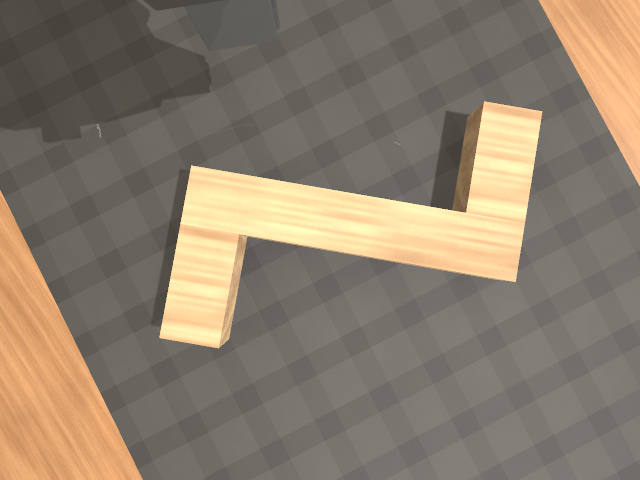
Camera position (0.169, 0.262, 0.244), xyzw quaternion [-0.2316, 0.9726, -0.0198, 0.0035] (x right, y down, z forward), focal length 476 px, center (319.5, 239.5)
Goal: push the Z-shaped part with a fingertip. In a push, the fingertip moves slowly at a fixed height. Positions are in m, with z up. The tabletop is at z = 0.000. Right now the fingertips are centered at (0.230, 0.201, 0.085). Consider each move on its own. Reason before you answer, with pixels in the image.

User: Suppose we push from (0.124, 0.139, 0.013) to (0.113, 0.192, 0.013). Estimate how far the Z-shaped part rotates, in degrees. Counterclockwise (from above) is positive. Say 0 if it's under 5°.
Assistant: Center of mass: (351, 225)
Path: (512, 78) to (485, 183)
Looking along the push, its line passes 0.058 m left of the center of mass.
Pushing on the left turns it clockwise.
Answer: -15

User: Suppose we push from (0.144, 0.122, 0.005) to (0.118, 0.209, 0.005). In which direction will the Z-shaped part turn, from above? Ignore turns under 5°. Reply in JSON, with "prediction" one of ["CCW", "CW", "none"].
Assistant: Center of mass: (351, 225)
Path: (485, 37) to (456, 211)
Looking along the push, its line passes 0.052 m left of the center of mass.
Pushing on the left turns it clockwise.
Answer: {"prediction": "CW"}

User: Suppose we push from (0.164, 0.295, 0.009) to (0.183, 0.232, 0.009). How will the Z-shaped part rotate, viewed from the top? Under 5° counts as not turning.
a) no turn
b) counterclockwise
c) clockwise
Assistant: Center of mass: (351, 225)
Path: (297, 324) to (320, 193)
Looking along the push, its line passes 0.017 m left of the center of mass.
Pushing on the left turns it clockwise.
Answer: c
